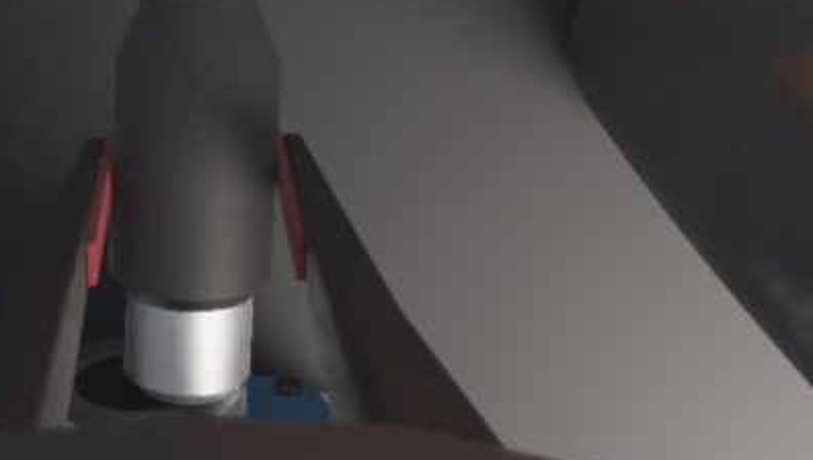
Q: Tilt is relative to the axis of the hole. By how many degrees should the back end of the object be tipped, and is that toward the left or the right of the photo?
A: 3°, toward the left.
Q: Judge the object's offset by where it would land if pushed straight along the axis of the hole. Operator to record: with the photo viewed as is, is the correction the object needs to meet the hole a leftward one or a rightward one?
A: Leftward
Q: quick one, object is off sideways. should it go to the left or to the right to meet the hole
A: to the left
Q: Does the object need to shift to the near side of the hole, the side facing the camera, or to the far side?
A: far
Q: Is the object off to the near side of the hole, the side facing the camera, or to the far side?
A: near
